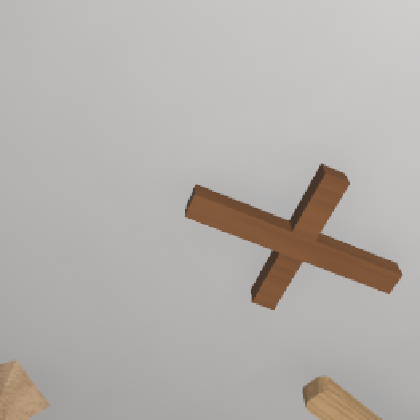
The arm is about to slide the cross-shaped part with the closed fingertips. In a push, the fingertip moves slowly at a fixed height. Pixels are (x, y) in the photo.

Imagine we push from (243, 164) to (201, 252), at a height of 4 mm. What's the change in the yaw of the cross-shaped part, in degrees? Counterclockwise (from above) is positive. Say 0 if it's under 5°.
32
